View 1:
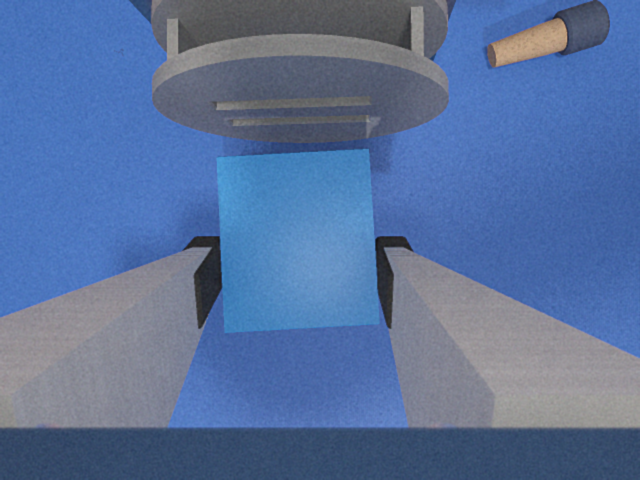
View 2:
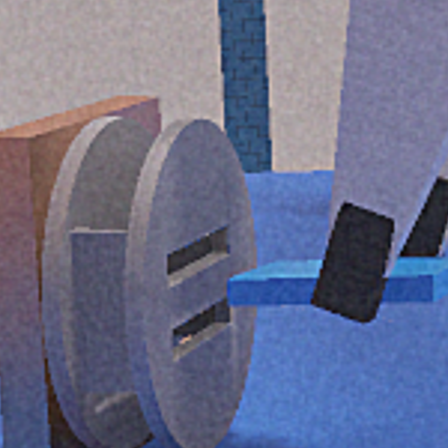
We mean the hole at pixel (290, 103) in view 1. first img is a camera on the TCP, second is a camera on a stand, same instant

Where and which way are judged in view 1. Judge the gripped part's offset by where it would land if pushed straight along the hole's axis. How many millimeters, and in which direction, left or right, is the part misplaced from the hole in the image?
0.7 mm, right
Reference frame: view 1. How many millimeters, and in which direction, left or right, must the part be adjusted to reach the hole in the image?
0.7 mm, left
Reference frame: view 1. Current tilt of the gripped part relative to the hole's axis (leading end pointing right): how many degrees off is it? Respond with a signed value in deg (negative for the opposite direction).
-3
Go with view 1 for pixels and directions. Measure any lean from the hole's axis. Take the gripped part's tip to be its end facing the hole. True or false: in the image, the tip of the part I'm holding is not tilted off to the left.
False
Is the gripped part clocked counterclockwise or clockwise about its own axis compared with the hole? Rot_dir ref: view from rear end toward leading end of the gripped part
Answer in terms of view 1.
clockwise
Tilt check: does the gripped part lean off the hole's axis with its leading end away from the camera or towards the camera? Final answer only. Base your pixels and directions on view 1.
away
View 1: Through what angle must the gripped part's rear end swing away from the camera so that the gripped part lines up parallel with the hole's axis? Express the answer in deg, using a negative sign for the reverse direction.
2
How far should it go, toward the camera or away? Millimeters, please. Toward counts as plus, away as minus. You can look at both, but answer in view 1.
+6.7 mm
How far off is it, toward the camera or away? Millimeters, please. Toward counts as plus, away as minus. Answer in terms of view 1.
-6.7 mm
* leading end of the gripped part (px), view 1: (293, 155)
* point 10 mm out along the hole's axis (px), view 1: (290, 139)
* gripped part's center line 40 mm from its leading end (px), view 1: (300, 292)
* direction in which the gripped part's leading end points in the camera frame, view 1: [-0.06, -1.00, 0.05]
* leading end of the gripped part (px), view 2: (251, 283)
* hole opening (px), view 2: (199, 255)
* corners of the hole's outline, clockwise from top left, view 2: (167, 257), (227, 226), (228, 253), (169, 285)
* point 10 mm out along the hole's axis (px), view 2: (238, 255)
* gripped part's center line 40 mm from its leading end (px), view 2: (411, 279)
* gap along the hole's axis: 13.1 mm
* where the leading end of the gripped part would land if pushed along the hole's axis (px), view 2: (200, 281)
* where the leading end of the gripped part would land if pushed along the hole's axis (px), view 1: (293, 110)
